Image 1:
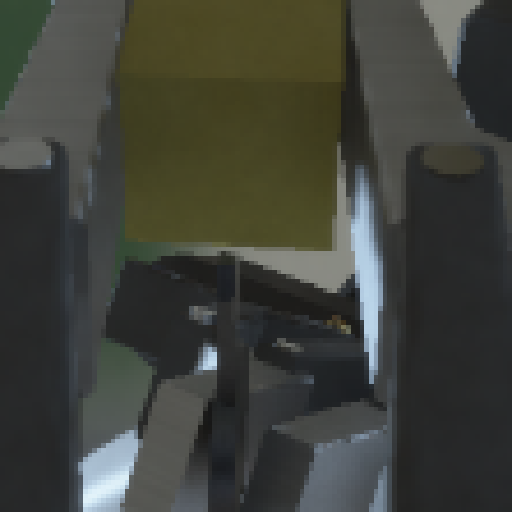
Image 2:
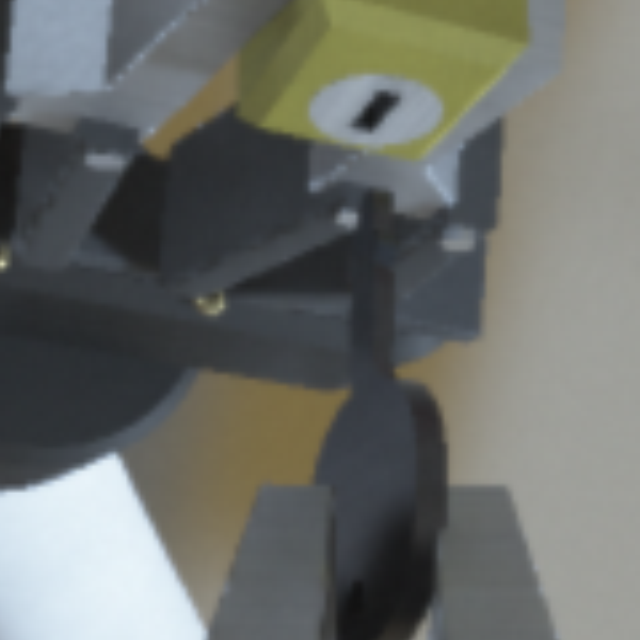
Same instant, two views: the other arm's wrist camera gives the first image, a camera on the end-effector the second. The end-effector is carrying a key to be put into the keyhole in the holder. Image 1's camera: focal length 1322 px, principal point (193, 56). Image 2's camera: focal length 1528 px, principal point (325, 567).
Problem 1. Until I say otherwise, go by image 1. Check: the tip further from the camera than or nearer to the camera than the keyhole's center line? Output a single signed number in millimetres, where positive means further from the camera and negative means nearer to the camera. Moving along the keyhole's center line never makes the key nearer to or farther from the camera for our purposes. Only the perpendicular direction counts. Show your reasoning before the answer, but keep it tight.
Image 1: tip at (227, 259), keyhole at (228, 199)
Image 2: tip at (376, 193), keyhole at (375, 111)
Let g be the gap along the axis, d the offset away from image 1's camera, and s the offset to the right in image 1
s ≈ -0.1 mm
In image 1 it looks 6.6 mm out along the axis: 0.75 g - 0.66 d = 6.6
In image 2 it looks 0.1 mm across the axis (right is positive): 0.48 d - 0.88 s = 0.1
Solving: g = 8.8 mm, d = 0.0 mm
So: 0.0
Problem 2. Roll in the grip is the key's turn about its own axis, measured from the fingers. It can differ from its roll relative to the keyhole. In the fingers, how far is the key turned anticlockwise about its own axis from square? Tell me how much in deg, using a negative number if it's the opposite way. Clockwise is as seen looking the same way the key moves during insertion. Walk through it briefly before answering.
Across its tip, its midline runs from (218, 258) to (236, 259)
Square in the fingers, that would run from (219, 256) to (235, 261)
So it's rolled about 24° clockwise
So: -24
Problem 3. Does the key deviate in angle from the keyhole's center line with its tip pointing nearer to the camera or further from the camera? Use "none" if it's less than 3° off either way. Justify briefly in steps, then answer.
Tip at (227, 259)
30 mm back along its center line: (229, 435)
If it were straight, that would be at (228, 435)
The difference has a component of 0.2 px nearer to the camera
At about 6.48 px/mm, that's 0.2 / 6.48 = 0.0 mm
Its rear end leans asin(0.0 / 30) = 0° that way
So: none
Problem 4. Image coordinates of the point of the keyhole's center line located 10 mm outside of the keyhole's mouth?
(228, 267)
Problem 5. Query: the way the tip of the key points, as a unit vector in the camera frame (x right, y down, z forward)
[-0.02, -0.82, -0.57]
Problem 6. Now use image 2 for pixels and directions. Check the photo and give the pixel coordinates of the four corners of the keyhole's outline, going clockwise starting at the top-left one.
(378, 88), (404, 94), (372, 133), (347, 127)
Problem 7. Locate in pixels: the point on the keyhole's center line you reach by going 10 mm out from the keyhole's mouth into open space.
(374, 204)
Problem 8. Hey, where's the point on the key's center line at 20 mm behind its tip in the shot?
(373, 388)
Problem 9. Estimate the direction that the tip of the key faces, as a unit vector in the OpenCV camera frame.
[0.02, -0.97, 0.24]
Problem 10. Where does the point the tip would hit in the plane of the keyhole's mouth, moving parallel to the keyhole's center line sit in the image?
(377, 111)
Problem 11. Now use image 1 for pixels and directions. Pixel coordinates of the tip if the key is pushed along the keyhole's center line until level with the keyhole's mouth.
(226, 199)
